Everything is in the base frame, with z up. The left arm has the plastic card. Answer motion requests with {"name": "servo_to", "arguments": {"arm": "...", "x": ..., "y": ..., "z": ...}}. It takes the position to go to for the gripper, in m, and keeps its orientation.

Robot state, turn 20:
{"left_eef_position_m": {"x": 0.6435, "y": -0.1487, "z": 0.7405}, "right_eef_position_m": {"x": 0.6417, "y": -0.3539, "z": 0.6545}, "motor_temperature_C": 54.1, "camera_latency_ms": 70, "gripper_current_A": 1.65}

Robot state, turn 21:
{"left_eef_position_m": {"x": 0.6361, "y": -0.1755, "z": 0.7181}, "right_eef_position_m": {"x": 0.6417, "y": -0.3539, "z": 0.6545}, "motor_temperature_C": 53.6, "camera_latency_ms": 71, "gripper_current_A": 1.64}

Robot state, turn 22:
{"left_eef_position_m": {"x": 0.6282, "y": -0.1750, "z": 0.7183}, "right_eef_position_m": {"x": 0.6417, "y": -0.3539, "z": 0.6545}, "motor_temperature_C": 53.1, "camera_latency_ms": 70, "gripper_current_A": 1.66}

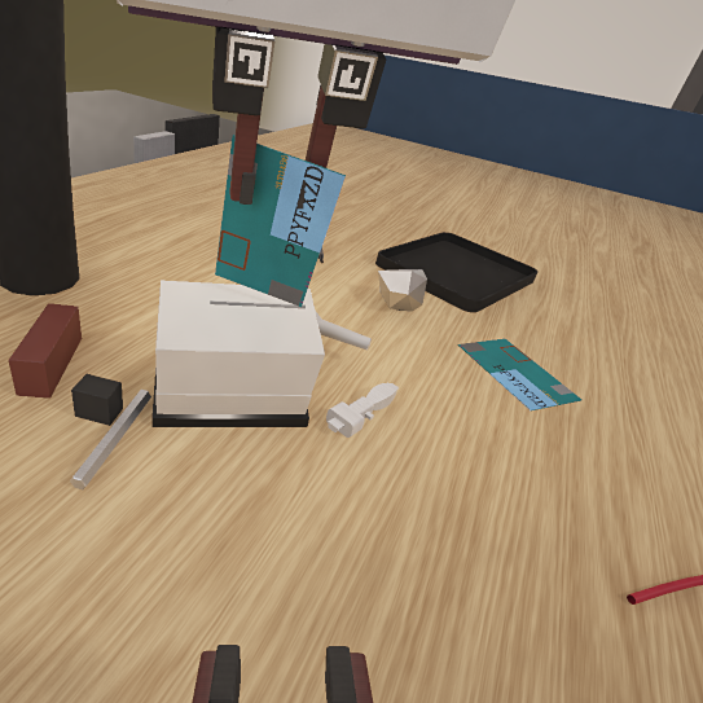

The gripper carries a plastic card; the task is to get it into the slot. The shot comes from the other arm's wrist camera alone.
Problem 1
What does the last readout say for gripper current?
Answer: 1.66 A
